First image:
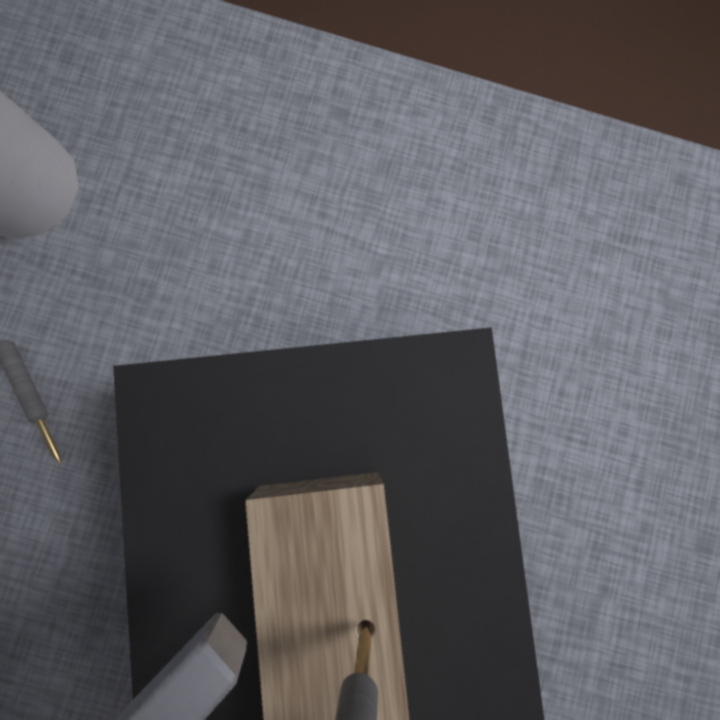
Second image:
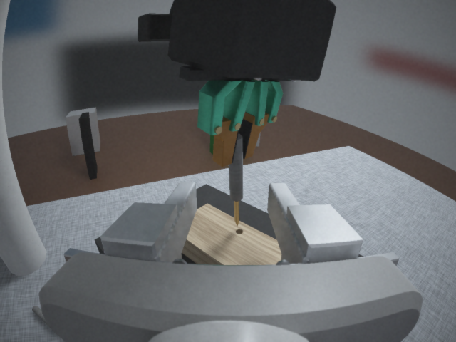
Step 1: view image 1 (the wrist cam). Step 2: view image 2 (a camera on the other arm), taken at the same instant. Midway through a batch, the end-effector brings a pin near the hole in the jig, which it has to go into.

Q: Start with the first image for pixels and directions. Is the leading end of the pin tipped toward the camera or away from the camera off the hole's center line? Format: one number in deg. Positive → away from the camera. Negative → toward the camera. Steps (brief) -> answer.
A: If it were straight, the pin would be seen about 29° from end-on
It's seen about 28° from end-on
Its back end leans 29 - 28 = 1° toward the camera, so its leading end points away from the camera
So: 1

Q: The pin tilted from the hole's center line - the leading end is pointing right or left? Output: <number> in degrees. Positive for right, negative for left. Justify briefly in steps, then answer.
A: Leading end at x=366, y=627
30 mm back along its center line: x=359, y=689
If it were straight, that would be at x=371, y=690
The difference has a component of 12.2 px left
At about 3.65 px/mm, that's 12.2 / 3.65 = 3.3 mm
Its back end leans asin(3.3 / 30) = 6° that way, so its leading end points right
So: 6
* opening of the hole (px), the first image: x=365, y=629
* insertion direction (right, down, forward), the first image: [-0.03, 0.08, 1.00]
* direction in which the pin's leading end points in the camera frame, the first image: [0.08, 0.09, 0.99]
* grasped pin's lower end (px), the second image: x=237, y=226
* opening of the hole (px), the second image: x=239, y=231
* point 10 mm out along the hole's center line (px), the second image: x=240, y=222
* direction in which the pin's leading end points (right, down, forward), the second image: [0.04, 0.86, 0.50]
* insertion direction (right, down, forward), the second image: [-0.05, 0.90, 0.44]
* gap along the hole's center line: 4.1 mm
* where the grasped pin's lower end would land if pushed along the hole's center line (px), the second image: x=236, y=229
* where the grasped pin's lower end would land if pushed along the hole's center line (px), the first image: x=365, y=620

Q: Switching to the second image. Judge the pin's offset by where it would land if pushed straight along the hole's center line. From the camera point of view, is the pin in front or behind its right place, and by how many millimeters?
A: Behind, 2.0 mm

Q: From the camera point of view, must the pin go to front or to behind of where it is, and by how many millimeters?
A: To front, 2.0 mm

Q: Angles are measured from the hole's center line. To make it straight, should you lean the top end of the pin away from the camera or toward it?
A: away

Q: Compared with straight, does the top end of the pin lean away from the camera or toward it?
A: toward
